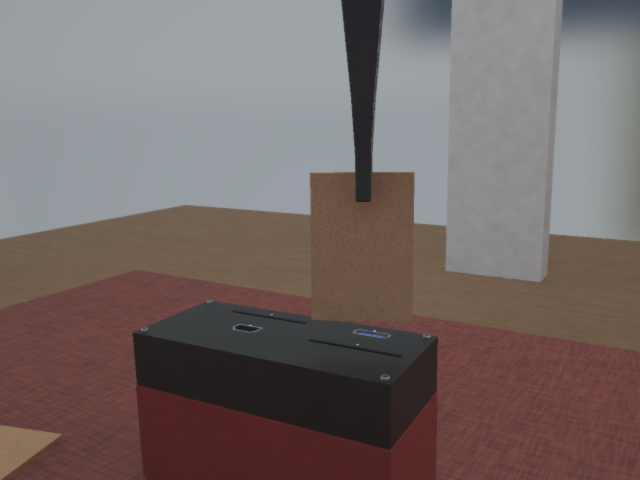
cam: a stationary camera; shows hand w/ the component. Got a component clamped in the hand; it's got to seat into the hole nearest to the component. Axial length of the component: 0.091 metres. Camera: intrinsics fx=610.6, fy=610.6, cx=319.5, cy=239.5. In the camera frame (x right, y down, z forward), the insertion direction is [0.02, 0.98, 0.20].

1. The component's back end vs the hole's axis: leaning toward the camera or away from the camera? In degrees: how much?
away, 3°
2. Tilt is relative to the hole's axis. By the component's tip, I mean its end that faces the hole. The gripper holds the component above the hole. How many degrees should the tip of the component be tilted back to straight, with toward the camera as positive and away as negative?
-3°
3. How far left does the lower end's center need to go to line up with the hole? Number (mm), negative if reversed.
+4.7
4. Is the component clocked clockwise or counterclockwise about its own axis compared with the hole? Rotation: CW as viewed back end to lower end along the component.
counterclockwise
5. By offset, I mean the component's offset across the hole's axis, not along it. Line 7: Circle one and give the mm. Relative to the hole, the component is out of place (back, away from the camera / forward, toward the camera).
Back, away from the camera, 3.8 mm
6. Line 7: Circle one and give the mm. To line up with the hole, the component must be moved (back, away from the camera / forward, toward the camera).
Forward, toward the camera, 3.8 mm
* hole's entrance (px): (353, 347)
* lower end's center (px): (361, 321)
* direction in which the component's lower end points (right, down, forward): [0.01, 0.99, 0.15]
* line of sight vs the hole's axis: 69°
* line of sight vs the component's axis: 74°
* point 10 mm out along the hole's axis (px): (353, 332)
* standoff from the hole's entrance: 15.8 mm
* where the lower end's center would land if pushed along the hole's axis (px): (361, 345)
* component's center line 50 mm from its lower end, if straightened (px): (361, 241)
